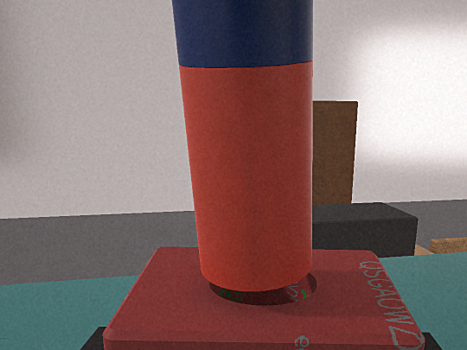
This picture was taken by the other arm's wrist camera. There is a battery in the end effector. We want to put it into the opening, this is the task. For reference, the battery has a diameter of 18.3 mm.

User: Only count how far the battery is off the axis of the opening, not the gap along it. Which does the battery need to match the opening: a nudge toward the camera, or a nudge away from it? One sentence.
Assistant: It needs a nudge away from the camera.

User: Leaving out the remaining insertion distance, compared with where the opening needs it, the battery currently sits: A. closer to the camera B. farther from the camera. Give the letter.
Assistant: A

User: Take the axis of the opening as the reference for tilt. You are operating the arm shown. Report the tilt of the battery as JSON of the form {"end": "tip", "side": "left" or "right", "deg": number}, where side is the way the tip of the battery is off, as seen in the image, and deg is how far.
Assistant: {"end": "tip", "side": "right", "deg": 3.1}

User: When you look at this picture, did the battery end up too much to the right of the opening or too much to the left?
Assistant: left

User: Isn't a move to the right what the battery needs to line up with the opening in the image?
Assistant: Yes

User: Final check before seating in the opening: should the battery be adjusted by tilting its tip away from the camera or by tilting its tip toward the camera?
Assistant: It should be adjusted by tilting its tip 5.1° toward the camera.

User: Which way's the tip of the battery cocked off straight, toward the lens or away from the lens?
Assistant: Away

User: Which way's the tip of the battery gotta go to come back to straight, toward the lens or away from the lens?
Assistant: Toward
